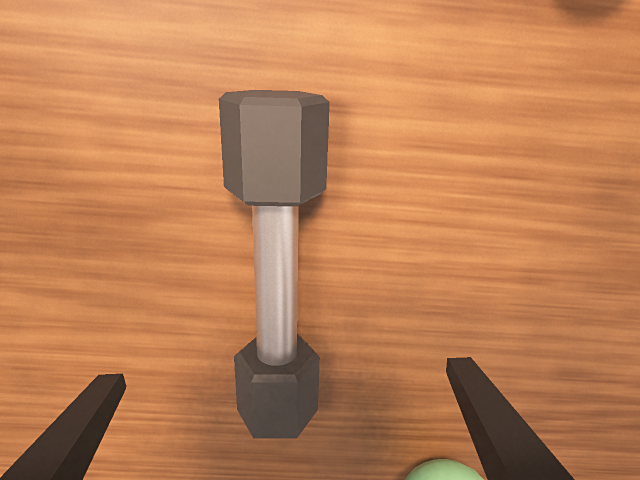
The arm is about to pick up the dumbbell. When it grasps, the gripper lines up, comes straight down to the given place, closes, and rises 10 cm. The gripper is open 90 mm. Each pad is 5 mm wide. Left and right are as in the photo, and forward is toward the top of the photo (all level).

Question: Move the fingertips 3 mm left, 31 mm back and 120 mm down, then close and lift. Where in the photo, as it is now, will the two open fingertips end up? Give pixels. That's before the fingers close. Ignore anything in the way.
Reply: (212, 274) and (371, 267)

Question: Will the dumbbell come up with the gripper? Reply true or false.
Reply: true

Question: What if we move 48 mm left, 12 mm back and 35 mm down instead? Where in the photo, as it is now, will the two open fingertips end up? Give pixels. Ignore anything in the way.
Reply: (33, 341) and (282, 330)
